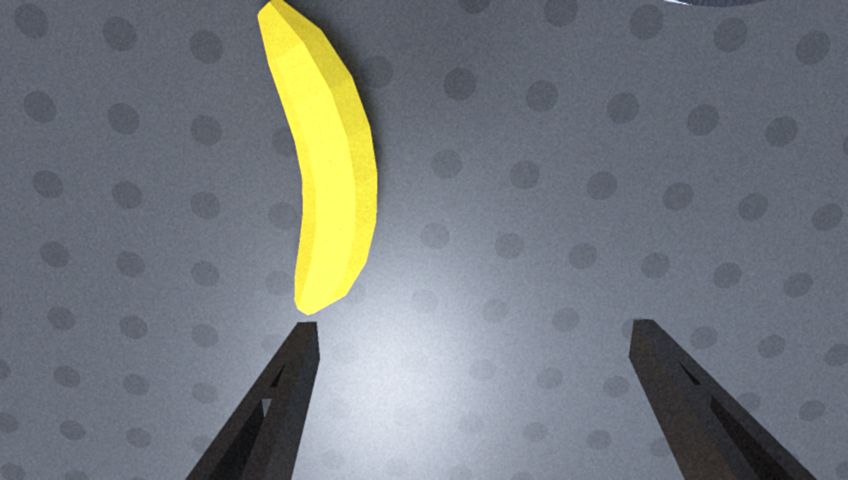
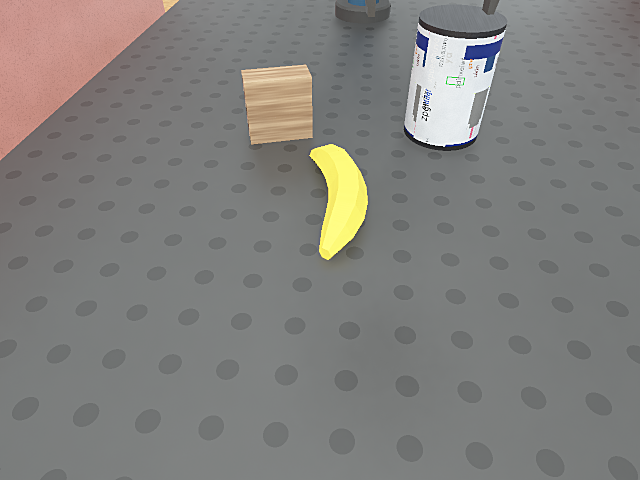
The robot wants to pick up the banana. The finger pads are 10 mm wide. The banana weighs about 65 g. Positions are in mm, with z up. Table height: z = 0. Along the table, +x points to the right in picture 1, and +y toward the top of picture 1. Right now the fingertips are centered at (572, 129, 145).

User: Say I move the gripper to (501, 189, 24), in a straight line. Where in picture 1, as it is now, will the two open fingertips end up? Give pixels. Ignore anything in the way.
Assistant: (166, 16) and (360, 14)

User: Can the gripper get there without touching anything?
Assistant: Yes.

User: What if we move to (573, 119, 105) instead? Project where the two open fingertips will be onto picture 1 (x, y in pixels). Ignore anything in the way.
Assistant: (346, 295) and (589, 294)

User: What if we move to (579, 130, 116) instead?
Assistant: (360, 277) and (624, 275)
